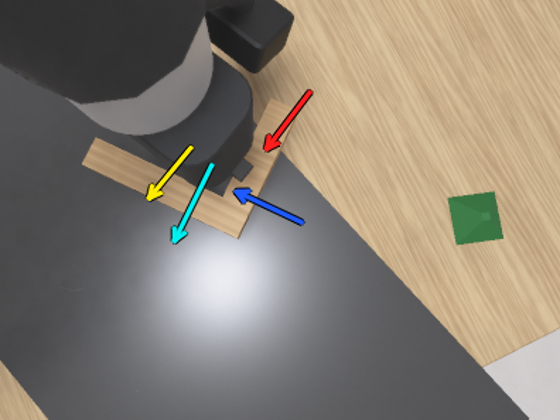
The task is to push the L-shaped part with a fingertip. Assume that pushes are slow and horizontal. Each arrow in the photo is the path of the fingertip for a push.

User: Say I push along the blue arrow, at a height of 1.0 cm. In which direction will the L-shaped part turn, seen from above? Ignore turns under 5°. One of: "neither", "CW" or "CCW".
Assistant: neither
